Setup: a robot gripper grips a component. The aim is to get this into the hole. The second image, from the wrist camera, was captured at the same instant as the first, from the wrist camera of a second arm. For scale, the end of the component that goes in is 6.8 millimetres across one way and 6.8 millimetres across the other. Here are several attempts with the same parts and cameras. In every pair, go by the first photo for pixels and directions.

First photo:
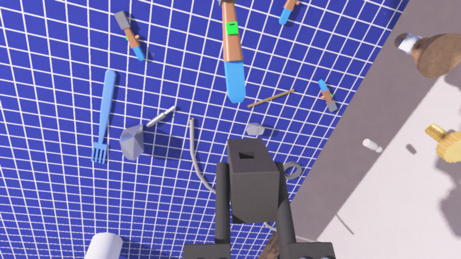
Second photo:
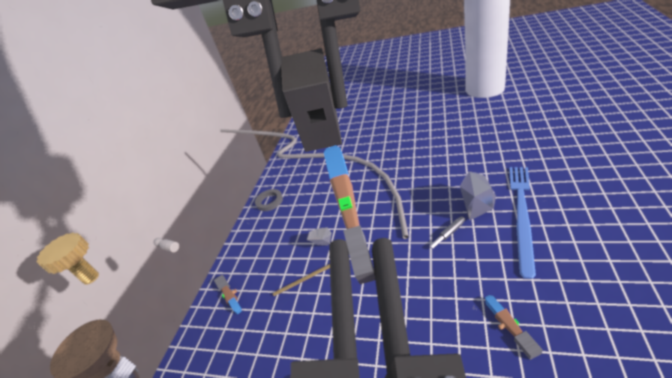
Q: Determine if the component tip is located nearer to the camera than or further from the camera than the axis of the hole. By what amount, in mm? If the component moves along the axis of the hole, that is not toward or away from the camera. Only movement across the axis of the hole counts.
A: 5.4 mm nearer
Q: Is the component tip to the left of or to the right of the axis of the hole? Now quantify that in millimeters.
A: 4.6 mm left
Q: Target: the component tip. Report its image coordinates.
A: (237, 102)
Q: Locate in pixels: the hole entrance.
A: (247, 155)
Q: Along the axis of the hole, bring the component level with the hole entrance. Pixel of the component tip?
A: (237, 159)

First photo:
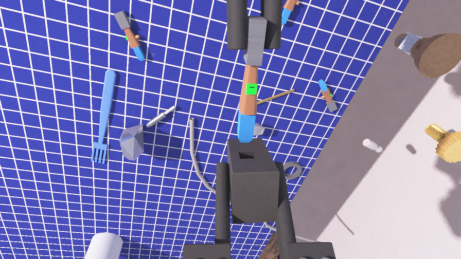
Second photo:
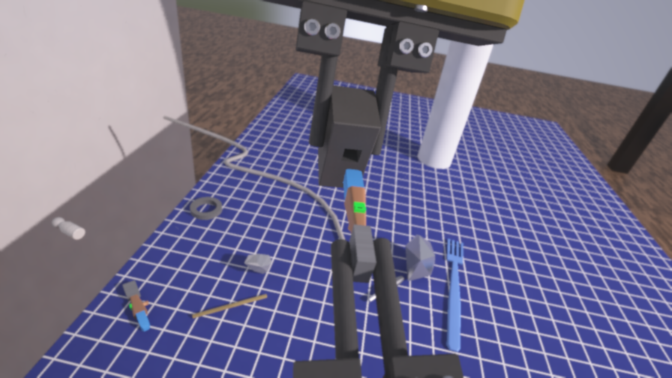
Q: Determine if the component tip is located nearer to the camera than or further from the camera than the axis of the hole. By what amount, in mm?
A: 5.0 mm further
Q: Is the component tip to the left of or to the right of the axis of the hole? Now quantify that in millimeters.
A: 1.4 mm left
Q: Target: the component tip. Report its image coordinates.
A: (244, 140)
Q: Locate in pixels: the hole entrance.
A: (247, 155)
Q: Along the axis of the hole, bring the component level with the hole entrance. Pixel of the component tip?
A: (244, 150)

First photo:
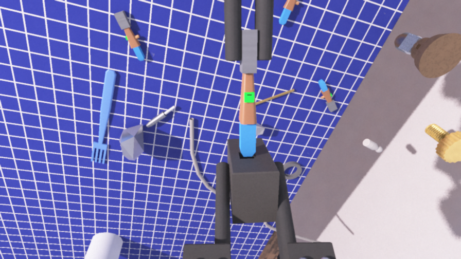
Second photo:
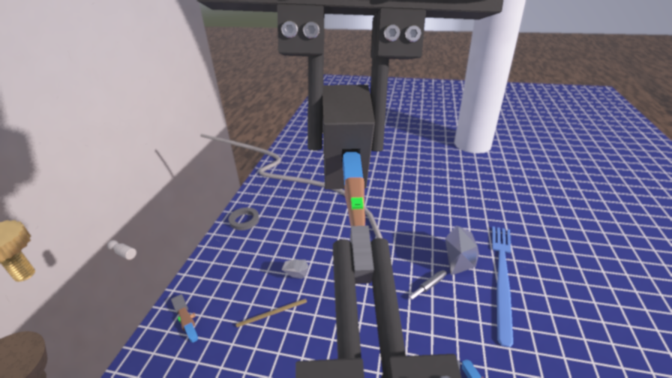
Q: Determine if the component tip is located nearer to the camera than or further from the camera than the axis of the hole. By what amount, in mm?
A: 0.0 mm
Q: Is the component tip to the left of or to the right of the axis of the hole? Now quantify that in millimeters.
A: 0.0 mm
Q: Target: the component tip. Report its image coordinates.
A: (247, 154)
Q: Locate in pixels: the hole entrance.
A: (247, 155)
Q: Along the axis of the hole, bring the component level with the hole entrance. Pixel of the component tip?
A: (247, 155)
